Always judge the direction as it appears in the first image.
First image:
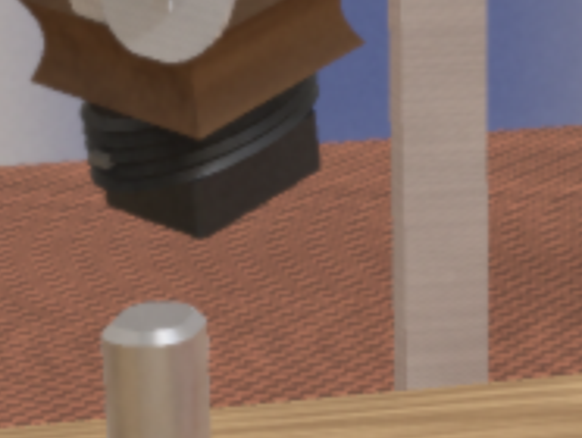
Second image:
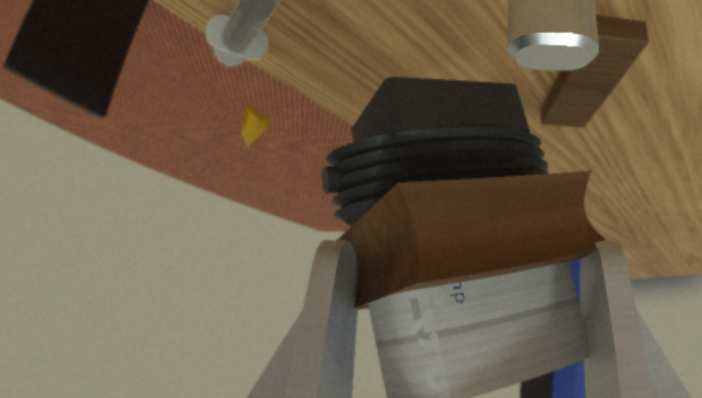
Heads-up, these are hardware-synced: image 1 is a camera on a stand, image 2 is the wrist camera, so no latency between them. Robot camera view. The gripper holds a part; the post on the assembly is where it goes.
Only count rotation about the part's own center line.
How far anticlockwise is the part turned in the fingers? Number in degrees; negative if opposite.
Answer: -29

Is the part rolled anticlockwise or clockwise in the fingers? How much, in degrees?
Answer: 29 deg clockwise

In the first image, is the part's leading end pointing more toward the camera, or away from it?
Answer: away
